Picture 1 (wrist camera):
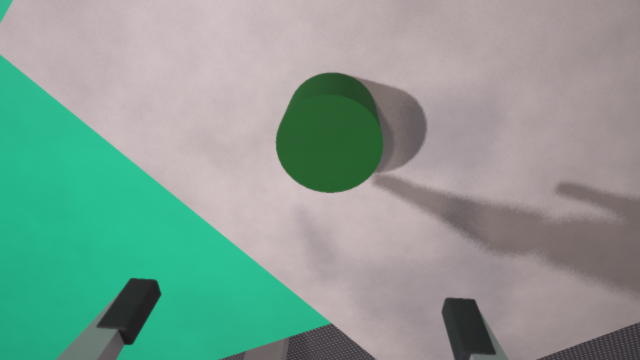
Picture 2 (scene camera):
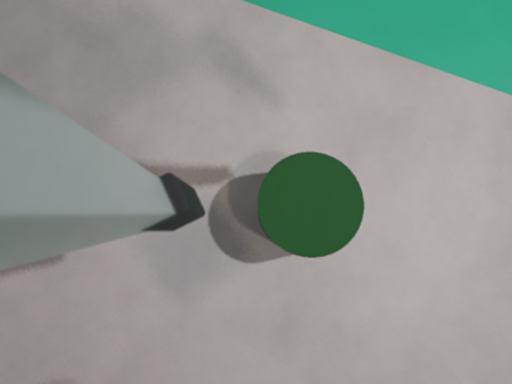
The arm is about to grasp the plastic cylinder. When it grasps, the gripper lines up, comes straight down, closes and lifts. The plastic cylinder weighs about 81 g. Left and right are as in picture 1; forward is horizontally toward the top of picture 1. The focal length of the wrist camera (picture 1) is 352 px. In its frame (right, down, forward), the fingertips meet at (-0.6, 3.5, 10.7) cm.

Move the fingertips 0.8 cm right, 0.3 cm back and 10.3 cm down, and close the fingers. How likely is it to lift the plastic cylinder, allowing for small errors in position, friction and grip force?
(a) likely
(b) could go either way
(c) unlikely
b

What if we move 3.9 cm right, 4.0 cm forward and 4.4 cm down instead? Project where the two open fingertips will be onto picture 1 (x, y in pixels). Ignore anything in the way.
(299, 117) and (550, 127)

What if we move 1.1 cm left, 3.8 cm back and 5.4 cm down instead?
(204, 256) and (378, 266)

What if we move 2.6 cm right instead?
(243, 291) and (533, 309)

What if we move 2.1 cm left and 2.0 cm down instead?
(128, 242) and (368, 255)

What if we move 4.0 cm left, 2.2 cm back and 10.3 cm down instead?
(181, 177) and (324, 184)

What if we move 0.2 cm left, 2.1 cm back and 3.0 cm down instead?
(201, 266) and (411, 278)
